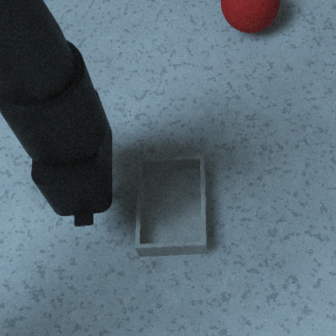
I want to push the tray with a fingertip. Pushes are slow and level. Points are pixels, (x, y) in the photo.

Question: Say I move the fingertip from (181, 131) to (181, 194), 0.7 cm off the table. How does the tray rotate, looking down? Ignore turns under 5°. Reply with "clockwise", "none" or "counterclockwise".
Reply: clockwise
